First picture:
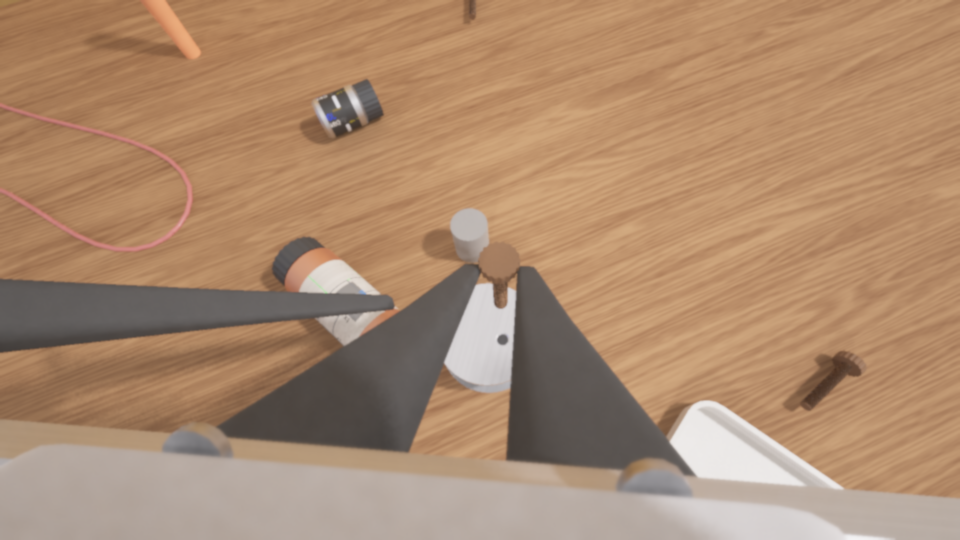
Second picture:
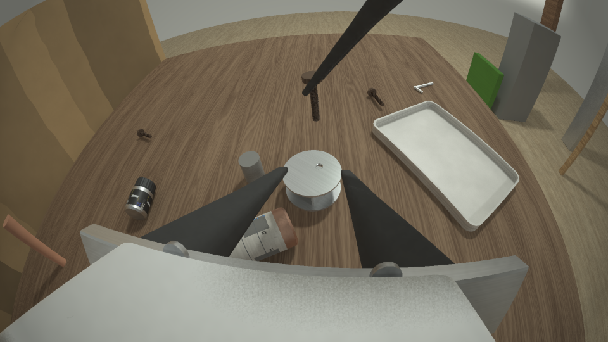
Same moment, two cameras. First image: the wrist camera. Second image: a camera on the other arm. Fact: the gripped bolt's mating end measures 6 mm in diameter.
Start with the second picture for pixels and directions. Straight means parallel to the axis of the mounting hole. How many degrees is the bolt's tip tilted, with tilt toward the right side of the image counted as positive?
1.8°
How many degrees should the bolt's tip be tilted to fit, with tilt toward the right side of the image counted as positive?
-1.8°
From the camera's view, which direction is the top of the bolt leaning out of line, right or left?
Left
